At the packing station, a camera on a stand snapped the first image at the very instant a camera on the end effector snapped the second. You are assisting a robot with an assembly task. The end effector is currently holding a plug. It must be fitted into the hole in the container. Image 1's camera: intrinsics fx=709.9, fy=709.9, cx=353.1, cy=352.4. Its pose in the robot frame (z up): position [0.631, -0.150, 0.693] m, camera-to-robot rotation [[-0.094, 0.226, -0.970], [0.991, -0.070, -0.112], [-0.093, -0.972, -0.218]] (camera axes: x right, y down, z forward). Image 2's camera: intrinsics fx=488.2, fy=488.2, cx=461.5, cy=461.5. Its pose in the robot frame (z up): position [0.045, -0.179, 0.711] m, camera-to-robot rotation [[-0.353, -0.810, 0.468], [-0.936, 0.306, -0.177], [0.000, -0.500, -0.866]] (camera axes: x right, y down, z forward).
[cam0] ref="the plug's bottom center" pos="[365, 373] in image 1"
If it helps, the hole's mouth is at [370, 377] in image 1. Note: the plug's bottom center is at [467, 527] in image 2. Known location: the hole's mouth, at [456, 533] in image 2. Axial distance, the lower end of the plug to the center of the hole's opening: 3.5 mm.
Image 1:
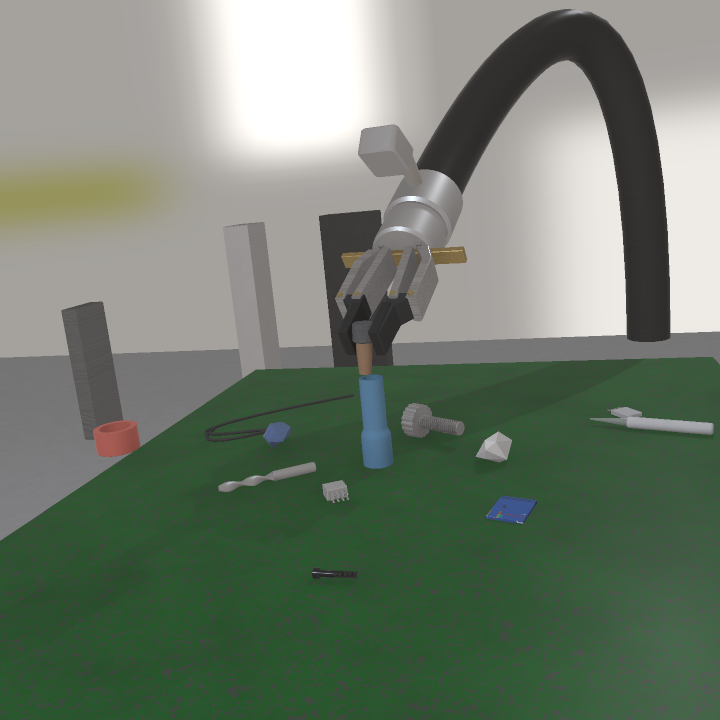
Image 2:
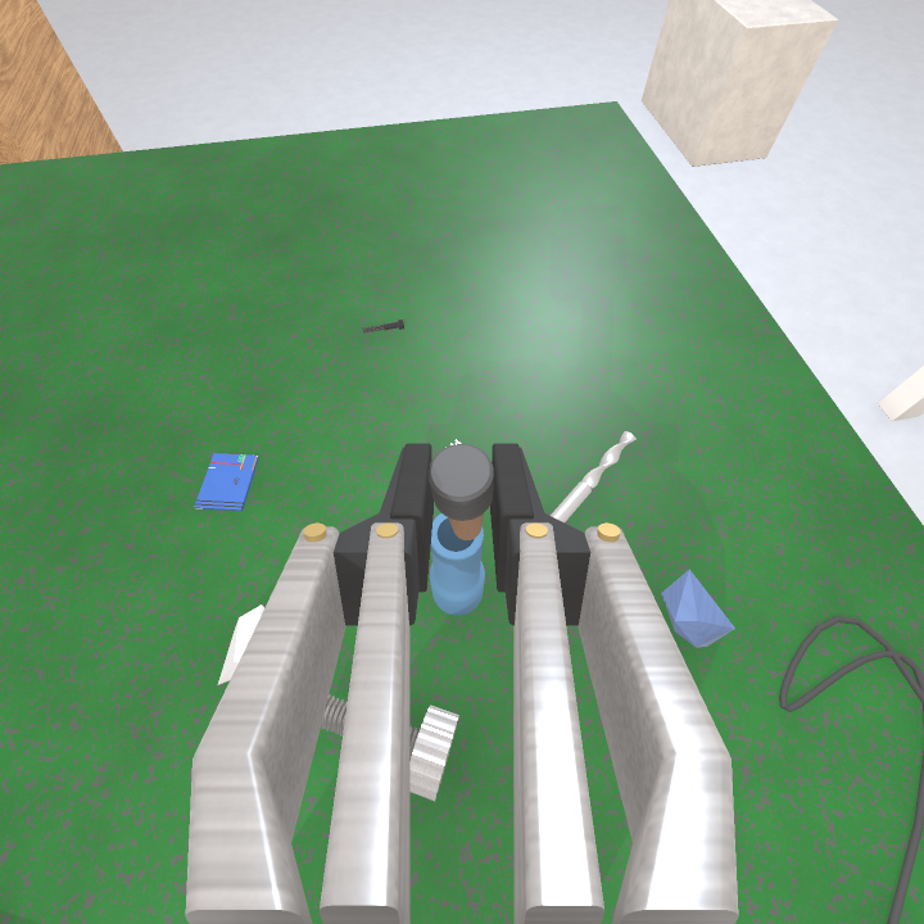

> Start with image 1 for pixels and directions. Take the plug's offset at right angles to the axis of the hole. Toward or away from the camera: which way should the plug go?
Toward the camera
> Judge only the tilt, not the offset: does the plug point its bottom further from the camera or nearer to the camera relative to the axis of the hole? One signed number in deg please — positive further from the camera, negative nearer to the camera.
+1.2
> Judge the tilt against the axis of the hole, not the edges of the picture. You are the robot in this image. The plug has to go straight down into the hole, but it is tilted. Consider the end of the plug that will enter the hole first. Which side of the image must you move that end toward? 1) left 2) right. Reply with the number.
2
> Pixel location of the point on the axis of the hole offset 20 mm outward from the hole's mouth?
[368, 352]
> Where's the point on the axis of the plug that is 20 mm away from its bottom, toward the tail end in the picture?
[364, 348]
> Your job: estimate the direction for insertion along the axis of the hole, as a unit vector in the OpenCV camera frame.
[0.09, 0.97, 0.22]
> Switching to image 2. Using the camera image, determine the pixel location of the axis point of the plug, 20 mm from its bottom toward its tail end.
[464, 501]
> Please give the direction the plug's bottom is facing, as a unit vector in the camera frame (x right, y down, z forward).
[0.05, 0.50, 0.87]
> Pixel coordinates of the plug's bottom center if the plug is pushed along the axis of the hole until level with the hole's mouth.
[467, 531]
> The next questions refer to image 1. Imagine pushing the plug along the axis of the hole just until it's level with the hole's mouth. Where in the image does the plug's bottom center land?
[365, 377]
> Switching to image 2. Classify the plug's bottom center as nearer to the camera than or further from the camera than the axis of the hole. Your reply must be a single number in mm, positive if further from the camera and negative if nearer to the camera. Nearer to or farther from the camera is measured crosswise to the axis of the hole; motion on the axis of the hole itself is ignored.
+0.9
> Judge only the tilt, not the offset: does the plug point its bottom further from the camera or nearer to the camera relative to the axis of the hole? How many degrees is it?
0.2° further
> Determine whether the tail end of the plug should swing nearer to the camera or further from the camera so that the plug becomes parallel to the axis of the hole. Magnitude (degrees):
0.2° further
